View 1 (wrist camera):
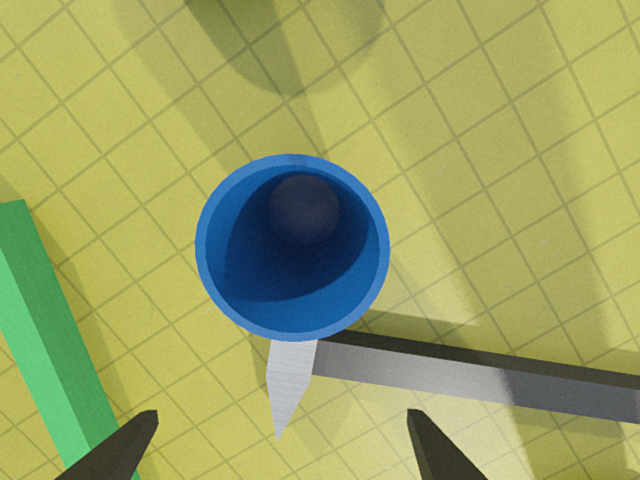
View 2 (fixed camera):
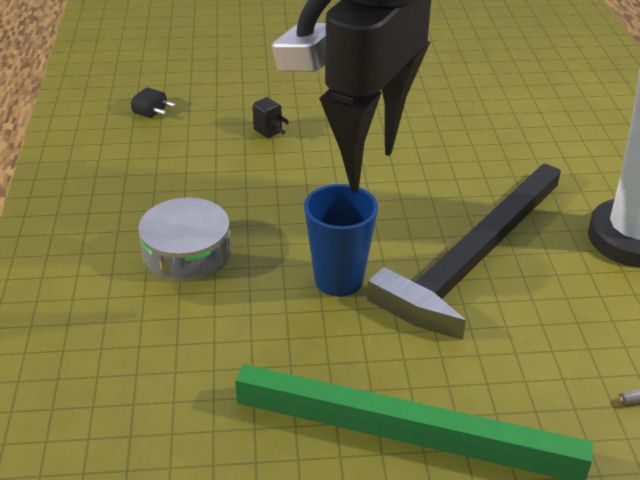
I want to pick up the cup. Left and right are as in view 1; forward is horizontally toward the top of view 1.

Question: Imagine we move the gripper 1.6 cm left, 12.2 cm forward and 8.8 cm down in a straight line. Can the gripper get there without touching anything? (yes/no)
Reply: yes
